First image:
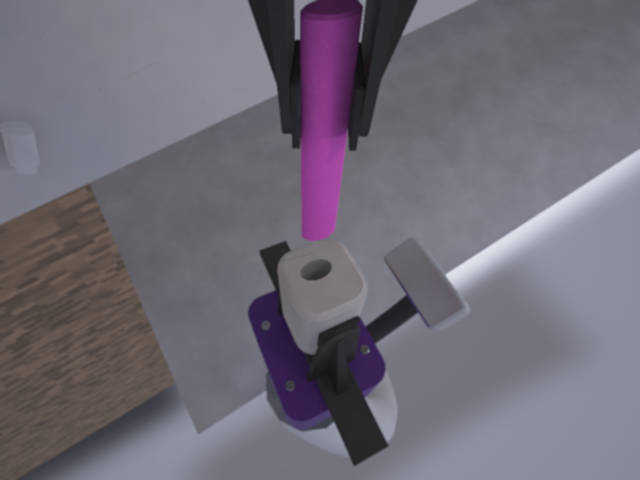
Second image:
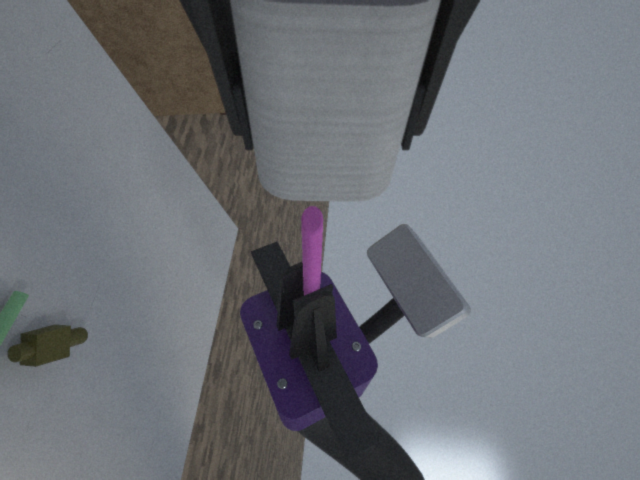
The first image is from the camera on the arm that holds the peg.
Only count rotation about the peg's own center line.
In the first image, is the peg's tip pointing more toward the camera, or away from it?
away
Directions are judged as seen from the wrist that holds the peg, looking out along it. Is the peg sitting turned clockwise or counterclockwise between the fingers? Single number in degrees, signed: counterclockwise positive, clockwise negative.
27
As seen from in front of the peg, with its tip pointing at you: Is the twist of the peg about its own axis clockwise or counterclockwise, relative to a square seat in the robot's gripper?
clockwise
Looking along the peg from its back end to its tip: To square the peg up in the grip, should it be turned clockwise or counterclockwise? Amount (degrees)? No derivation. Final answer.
clockwise, 27°
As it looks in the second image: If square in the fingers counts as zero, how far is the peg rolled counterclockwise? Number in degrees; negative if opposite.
-27
